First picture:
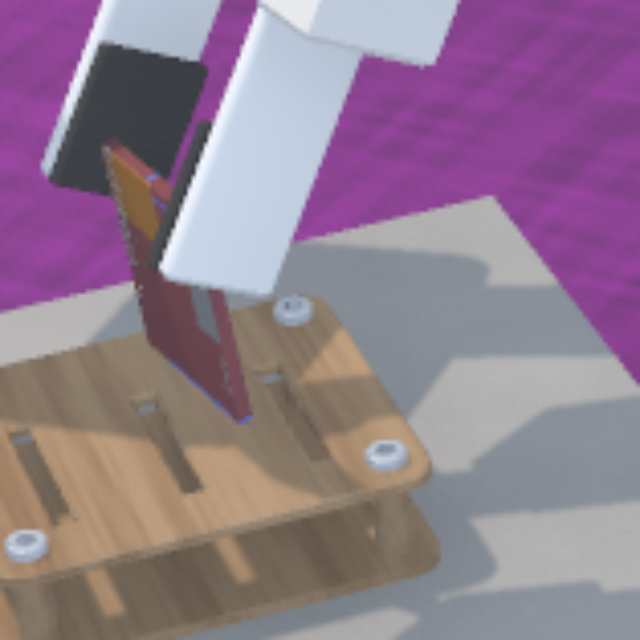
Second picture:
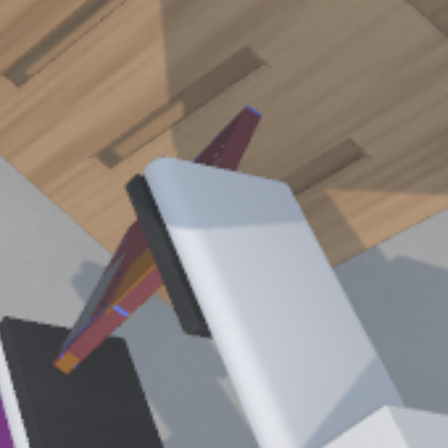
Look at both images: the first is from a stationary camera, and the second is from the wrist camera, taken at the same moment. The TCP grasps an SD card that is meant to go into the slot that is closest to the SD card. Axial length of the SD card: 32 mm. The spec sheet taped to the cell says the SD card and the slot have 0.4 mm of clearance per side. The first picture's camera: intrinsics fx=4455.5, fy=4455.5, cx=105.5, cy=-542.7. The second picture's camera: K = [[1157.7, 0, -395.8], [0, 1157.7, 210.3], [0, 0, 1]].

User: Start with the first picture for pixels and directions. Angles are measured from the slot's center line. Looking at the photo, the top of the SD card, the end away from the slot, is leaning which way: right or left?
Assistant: left
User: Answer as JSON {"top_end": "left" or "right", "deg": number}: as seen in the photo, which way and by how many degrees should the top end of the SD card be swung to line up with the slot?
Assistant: {"top_end": "right", "deg": 5}
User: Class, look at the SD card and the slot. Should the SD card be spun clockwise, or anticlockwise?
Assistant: clockwise
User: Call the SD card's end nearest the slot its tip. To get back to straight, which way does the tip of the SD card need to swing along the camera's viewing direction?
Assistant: Toward the camera
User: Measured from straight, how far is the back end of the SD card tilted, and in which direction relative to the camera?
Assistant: 5°, toward the camera
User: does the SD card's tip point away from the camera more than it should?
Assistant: yes
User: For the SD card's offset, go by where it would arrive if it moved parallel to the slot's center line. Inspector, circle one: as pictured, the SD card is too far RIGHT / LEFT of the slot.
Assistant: Right
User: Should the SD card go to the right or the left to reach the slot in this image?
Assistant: The left
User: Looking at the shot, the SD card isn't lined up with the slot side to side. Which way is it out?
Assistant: Right
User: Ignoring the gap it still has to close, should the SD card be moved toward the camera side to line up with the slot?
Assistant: Yes
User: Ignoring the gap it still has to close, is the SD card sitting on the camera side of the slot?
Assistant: No
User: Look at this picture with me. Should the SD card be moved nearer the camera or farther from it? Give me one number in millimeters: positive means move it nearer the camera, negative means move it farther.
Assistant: +0.7 mm
